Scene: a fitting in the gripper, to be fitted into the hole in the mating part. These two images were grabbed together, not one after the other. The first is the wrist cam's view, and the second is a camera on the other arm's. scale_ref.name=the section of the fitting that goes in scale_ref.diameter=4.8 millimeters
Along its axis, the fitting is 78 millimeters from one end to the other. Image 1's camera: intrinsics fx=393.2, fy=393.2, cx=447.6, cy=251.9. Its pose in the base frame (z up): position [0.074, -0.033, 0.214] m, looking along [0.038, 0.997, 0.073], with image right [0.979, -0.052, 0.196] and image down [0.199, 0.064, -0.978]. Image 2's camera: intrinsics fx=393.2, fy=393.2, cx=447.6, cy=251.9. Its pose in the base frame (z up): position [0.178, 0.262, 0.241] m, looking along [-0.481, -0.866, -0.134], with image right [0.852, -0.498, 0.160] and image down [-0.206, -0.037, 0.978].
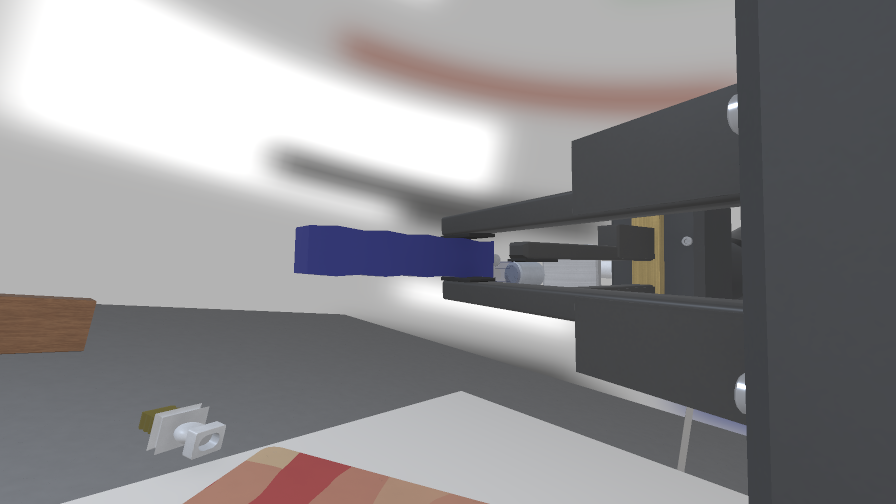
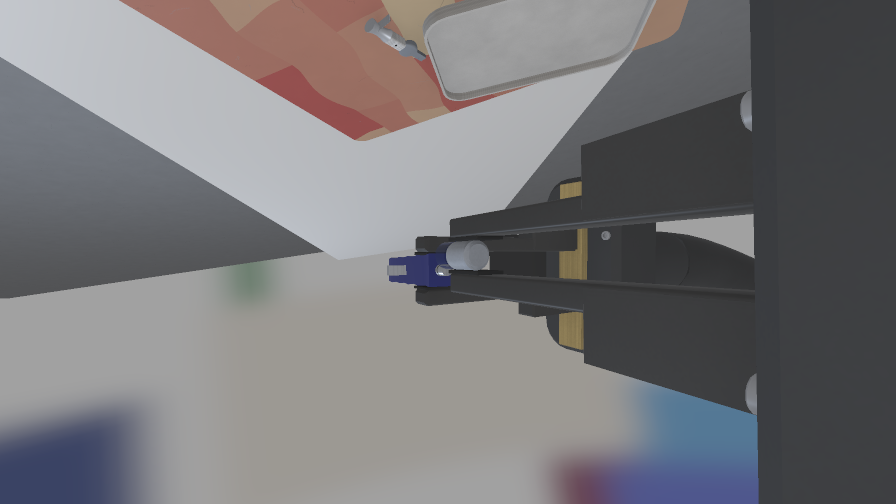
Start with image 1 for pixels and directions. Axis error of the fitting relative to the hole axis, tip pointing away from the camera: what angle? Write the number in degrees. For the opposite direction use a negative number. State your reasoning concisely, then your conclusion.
Tip at [496, 260]
50 mm back along its center line: [390, 254]
If it were straight, that would be at [382, 258]
The difference has a component of 7.0 px towards the camera
At about 1.38 px/mm, that's 7.0 / 1.38 = 5.1 mm
Its tail end leans asin(5.1 / 50) = 6° that way, so its tip points away from the camera
So: 6
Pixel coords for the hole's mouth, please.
[496, 274]
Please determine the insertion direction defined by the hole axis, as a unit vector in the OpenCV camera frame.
[0.82, 0.02, 0.57]
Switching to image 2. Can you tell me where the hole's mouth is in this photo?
[446, 255]
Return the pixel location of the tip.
[447, 270]
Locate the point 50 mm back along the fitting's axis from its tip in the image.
[411, 269]
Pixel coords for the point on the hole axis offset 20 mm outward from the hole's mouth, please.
[425, 255]
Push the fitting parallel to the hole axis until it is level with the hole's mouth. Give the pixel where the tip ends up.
[447, 270]
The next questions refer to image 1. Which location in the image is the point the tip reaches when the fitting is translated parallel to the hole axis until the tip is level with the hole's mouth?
[496, 260]
